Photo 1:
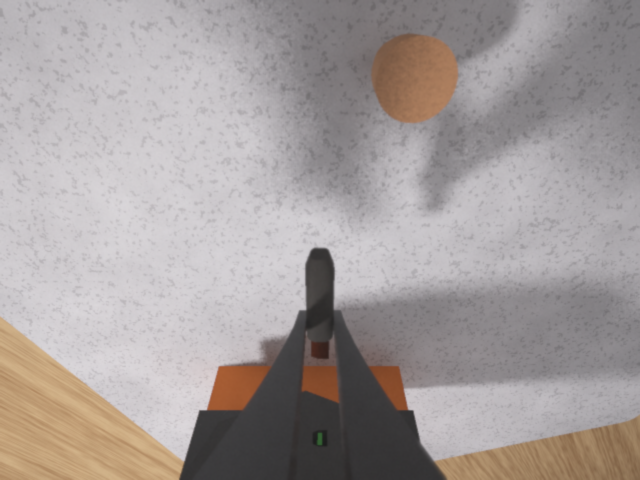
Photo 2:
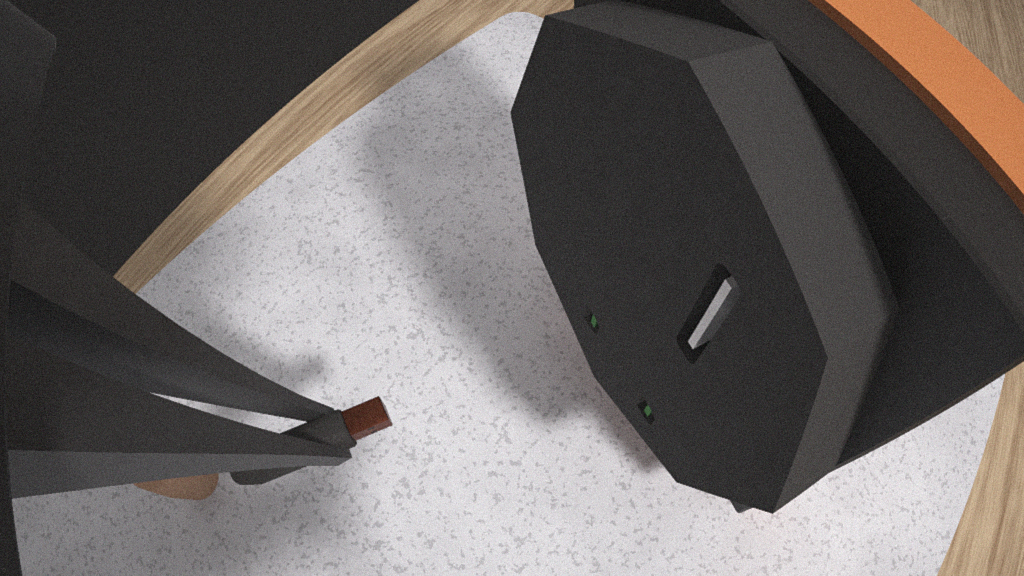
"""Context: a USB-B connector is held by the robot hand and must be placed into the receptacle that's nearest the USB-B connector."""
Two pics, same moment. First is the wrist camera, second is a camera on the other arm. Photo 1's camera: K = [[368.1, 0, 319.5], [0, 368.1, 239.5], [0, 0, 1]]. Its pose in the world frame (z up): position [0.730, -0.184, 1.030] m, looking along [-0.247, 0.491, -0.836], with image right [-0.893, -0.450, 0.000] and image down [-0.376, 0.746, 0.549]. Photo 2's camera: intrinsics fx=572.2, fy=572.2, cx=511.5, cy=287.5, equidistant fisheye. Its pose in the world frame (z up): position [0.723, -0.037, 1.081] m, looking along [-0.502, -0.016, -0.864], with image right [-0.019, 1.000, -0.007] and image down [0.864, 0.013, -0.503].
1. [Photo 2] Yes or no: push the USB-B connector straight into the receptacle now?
Yes. It's lined up and straight, so push it straight in.
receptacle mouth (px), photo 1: (319, 438)
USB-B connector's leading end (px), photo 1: (320, 351)
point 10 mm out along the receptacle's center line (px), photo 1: (319, 427)
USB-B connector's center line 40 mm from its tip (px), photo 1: (319, 275)
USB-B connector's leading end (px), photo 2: (386, 411)
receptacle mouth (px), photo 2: (591, 321)
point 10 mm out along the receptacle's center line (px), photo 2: (562, 334)
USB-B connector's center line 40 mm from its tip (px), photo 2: (262, 462)
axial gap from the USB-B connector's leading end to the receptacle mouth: 66.2 mm
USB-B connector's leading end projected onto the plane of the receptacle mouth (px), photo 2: (591, 321)
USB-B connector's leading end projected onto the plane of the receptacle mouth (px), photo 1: (320, 437)
